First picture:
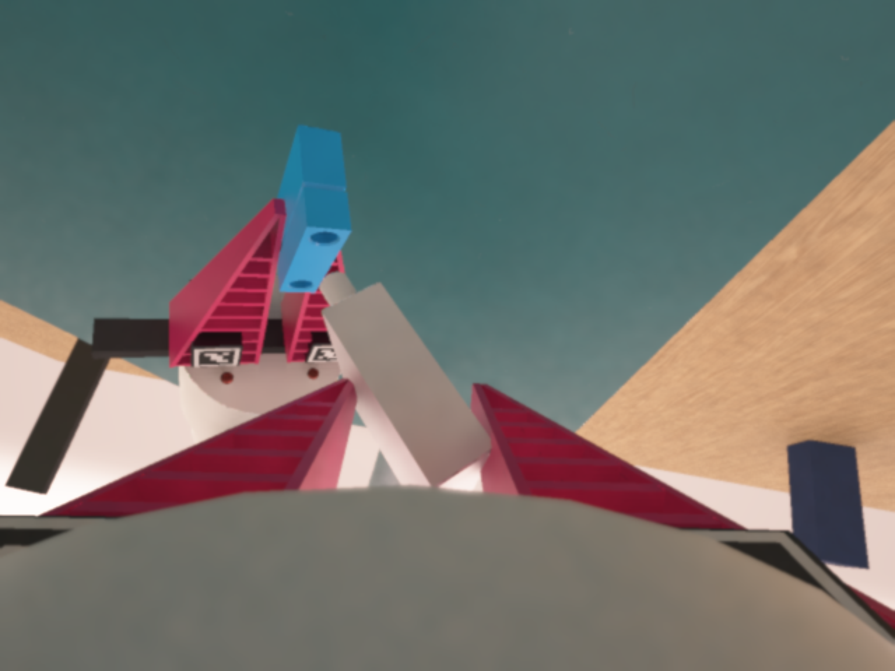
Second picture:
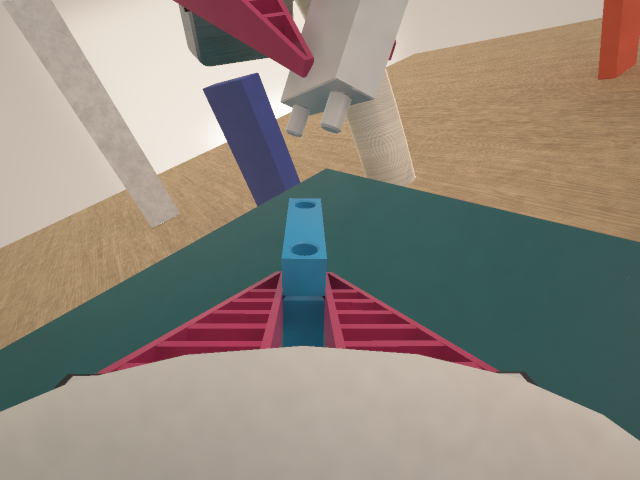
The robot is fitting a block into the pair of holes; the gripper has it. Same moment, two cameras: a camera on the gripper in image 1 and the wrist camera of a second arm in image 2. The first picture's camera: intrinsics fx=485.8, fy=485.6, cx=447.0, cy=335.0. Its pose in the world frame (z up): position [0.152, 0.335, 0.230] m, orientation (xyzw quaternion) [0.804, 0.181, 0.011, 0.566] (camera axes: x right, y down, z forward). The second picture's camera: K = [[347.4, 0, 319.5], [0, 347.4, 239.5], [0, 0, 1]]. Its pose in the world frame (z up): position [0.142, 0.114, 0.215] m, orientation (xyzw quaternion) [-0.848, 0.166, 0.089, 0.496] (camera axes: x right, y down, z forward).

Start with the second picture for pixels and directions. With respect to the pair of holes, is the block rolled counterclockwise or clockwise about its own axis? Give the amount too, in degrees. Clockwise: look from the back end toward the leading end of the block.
Counterclockwise, 19 degrees

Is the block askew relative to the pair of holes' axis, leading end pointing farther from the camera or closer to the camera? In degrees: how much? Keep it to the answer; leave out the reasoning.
Closer, 20 degrees

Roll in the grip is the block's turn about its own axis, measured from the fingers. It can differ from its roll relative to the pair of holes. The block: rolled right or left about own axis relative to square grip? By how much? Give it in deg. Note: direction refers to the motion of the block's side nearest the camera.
Right, 1 degree

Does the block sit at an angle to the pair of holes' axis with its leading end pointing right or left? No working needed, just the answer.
Left

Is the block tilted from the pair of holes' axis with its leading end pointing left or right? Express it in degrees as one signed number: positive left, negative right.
17

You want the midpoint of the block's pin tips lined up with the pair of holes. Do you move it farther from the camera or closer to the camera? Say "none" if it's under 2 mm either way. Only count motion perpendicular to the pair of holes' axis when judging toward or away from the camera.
Closer

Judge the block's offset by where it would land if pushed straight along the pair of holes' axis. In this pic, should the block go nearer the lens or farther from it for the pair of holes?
Nearer

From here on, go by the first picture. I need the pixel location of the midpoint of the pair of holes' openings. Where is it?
(311, 264)

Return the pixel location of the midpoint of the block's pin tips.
(341, 317)

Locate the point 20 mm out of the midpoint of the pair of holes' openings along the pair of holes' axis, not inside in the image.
(317, 332)

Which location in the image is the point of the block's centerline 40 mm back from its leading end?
(433, 460)

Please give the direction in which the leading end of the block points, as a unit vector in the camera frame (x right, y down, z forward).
[-0.55, -0.75, 0.37]

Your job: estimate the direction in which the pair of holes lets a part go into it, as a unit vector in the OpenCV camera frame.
[-0.15, -0.95, 0.26]

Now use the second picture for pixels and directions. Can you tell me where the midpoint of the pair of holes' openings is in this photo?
(304, 223)

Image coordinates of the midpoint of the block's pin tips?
(309, 132)

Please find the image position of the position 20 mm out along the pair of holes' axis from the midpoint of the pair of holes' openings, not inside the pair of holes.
(305, 155)

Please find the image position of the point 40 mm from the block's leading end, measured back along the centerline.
(351, 3)

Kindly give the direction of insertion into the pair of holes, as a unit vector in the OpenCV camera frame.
[-0.03, 0.89, 0.46]

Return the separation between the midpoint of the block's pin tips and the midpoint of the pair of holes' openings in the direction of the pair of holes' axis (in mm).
22.5 mm

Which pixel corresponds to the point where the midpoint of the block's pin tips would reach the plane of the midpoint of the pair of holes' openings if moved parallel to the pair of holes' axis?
(308, 200)

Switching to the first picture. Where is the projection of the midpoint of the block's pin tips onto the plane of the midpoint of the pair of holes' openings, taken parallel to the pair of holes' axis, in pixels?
(332, 232)

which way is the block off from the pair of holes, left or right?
right

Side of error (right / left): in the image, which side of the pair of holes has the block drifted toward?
Right
